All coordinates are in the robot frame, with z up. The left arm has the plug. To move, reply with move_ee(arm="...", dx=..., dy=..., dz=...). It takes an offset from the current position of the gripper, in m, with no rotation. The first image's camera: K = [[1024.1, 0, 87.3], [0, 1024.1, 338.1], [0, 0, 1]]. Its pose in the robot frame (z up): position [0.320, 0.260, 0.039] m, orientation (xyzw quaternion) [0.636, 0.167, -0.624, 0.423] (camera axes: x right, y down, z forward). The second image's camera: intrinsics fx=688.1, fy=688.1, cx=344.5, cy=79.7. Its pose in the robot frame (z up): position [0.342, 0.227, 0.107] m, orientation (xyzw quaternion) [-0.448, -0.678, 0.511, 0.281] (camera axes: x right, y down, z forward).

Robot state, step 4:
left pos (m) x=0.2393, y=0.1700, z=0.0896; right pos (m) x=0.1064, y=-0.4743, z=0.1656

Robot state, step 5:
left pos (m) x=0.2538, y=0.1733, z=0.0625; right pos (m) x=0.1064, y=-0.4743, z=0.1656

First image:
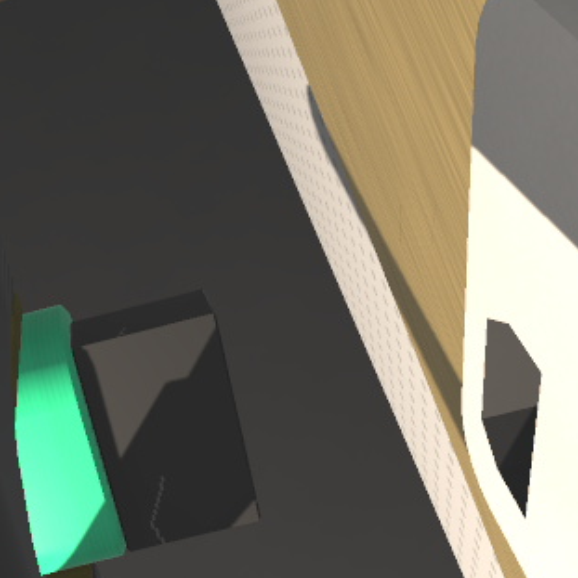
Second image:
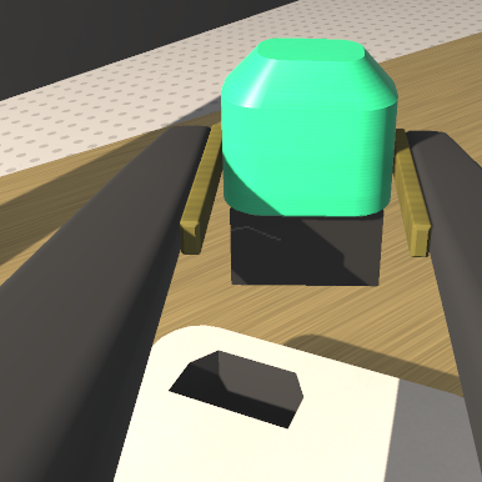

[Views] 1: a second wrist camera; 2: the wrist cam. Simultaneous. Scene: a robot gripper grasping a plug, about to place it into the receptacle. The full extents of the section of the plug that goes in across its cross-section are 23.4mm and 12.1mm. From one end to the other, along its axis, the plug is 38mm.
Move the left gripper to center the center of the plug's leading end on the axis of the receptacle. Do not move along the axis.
move_ee(arm="left", dx=0.0025, dy=-0.0114, dz=0.0014)
